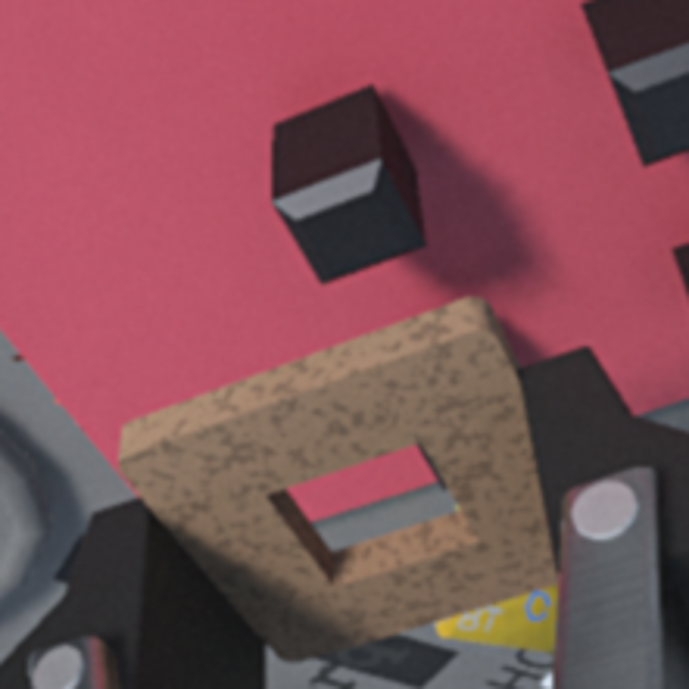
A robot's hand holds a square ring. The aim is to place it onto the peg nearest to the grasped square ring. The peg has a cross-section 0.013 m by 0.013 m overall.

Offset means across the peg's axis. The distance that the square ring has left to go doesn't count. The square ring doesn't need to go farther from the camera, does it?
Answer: No, it doesn't.
